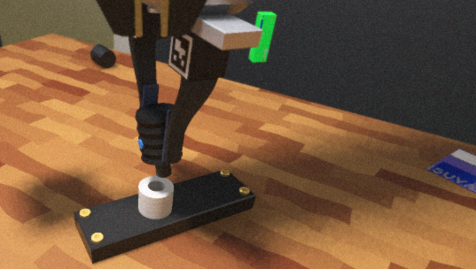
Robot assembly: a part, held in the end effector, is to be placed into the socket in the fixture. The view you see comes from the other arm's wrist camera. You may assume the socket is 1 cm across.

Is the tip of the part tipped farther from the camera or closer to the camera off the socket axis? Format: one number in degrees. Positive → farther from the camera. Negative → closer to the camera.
-6

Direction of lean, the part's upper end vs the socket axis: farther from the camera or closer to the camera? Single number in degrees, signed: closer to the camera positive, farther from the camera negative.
-6

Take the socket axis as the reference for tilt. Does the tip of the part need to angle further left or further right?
Further left

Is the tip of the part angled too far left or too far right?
Too far right

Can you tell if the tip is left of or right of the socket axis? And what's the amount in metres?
Right, 0.0039 m
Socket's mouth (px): [156, 186]
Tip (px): [164, 173]
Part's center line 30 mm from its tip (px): [157, 123]
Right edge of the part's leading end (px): [171, 173]
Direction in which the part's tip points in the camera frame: [0.12, 0.86, 0.49]
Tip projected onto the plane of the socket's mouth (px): [163, 187]
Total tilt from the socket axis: 11°
